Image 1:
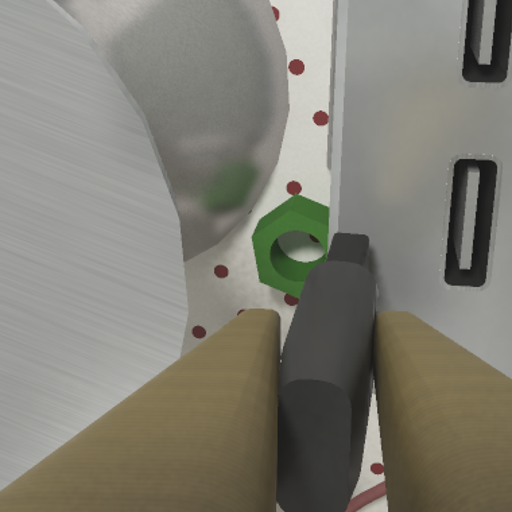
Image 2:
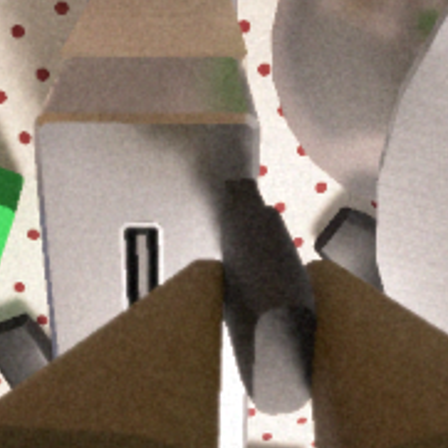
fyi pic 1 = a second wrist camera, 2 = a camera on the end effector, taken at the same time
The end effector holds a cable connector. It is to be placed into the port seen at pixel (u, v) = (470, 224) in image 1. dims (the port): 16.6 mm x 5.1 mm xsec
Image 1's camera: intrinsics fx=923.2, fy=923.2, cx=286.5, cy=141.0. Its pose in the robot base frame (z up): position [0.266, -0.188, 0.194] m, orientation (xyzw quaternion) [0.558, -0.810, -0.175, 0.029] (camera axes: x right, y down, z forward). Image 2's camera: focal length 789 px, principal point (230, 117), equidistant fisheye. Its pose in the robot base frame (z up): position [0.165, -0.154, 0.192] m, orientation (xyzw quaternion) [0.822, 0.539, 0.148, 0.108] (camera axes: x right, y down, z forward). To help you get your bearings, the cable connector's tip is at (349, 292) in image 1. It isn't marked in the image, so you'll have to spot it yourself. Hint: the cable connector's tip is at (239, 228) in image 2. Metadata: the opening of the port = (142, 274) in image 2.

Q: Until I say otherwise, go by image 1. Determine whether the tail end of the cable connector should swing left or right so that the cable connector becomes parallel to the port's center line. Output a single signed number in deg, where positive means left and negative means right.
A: -5
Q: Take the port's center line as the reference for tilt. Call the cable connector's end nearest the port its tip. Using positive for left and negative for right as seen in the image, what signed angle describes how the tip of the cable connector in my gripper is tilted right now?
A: -5°
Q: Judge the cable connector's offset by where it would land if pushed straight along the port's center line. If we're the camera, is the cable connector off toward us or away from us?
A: away from us
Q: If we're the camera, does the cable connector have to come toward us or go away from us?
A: toward us
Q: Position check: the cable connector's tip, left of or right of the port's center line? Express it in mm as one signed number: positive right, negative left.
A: -15.3
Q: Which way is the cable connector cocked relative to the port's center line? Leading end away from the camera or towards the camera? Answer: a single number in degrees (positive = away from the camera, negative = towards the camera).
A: 1
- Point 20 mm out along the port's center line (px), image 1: (491, 305)
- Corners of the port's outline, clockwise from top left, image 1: (454, 158), (498, 160), (485, 287), (443, 284)
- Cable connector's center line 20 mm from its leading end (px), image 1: (328, 383)
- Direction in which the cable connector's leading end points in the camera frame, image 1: [0.17, -0.31, 0.94]
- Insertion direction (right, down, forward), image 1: [0.08, -0.32, 0.94]
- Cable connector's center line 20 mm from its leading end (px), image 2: (265, 306)
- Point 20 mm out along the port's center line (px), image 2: (136, 354)
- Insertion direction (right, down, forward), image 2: [-0.06, -0.34, 0.94]
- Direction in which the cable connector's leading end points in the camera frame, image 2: [-0.15, -0.34, 0.93]
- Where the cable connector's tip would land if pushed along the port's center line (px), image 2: (238, 221)
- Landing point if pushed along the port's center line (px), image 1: (349, 284)
